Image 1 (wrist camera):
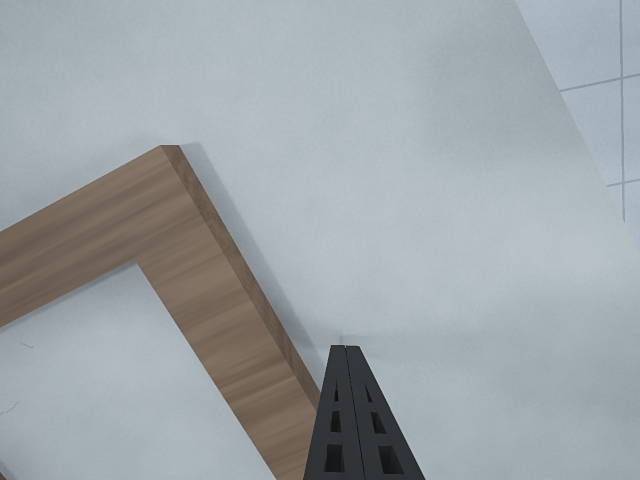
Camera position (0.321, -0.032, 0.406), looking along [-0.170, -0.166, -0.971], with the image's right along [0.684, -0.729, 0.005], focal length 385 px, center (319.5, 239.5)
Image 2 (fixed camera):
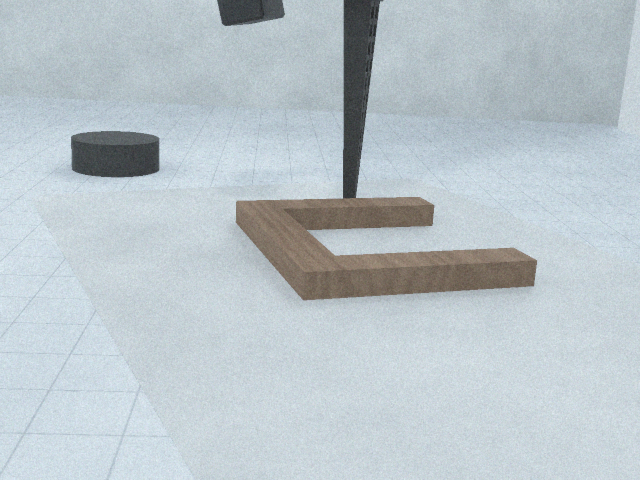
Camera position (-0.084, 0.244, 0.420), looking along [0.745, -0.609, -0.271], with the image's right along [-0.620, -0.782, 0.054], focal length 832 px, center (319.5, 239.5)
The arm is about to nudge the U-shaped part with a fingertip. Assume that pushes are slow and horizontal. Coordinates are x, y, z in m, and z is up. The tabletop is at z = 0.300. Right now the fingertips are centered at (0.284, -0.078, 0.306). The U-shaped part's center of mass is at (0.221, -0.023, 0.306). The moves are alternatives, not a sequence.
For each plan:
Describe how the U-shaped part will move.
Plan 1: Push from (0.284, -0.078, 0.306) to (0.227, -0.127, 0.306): It slides, and turns clockwise by about 10° (seen from above).
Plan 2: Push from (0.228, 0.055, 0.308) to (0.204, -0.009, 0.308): It slides, and turns counterclockwise by about 15° (seen from above).
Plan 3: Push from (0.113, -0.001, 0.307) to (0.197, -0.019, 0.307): It slides along with almost no turn.
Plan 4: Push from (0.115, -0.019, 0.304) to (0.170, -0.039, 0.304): It slides, and turns counterclockwise by about 10° (seen from above).
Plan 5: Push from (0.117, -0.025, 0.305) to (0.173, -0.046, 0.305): It slides, and turns counterclockwise by about 10° (seen from above).
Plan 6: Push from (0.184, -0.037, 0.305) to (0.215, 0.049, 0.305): It slides, and turns clockwise by about 25° (seen from above).
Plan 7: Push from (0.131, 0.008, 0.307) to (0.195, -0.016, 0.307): It slides along with almost no turn.
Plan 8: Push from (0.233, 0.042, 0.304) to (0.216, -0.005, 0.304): It slides, and turns counterclockwise by about 5° (seen from above).
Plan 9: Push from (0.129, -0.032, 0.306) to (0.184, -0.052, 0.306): It slides, and turns counterclockwise by about 15° (seen from above).
